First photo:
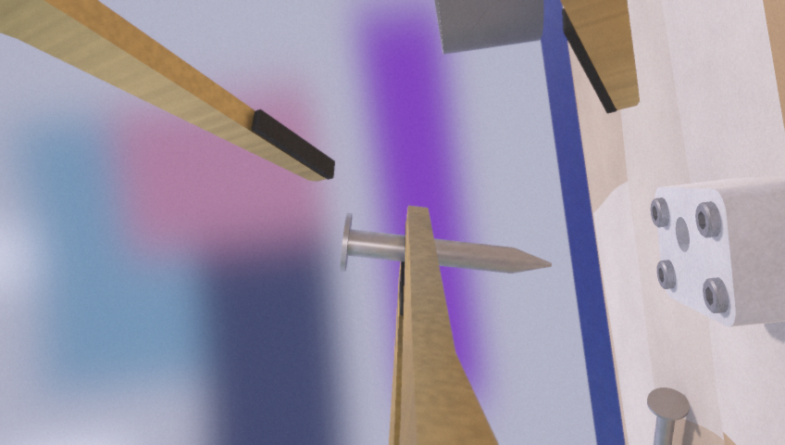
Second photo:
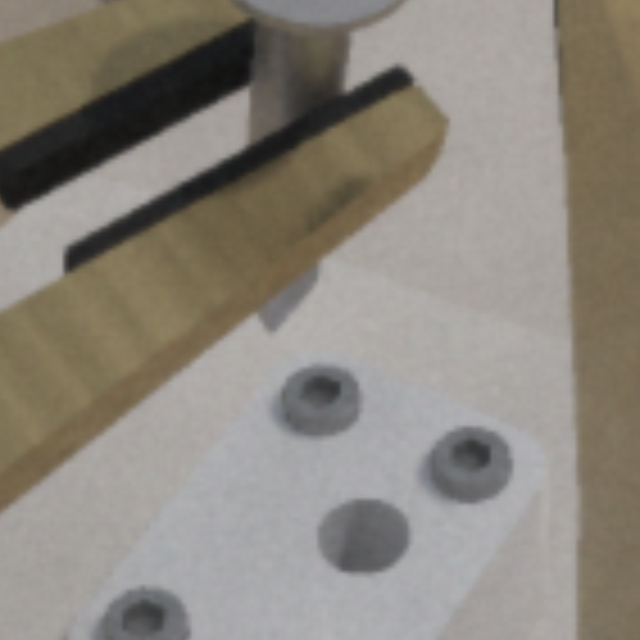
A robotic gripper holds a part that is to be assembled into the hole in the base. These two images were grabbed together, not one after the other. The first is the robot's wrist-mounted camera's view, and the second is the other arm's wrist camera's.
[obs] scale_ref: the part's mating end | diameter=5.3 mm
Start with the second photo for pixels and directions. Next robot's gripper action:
Swing the part's tail end 7 deg left and 13 deg to the far side, pivoting on its leading end. Move the part 5 mm right and 2 mm to the far side. Then push it straight in.
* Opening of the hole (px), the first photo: (682, 234)
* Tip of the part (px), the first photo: (551, 264)
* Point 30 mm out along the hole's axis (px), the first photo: (534, 251)
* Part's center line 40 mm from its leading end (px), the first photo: (354, 242)
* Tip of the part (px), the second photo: (271, 328)
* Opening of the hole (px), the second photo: (363, 536)
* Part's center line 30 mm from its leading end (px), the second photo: (299, 69)
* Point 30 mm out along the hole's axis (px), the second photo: (336, 272)
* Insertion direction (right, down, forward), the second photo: [0.04, 0.64, 0.77]
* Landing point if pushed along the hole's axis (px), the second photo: (304, 566)
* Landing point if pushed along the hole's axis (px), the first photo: (692, 249)

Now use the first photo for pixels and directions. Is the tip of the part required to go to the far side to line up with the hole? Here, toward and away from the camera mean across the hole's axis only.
Yes

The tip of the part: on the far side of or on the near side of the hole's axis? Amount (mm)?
Near side, 4 mm
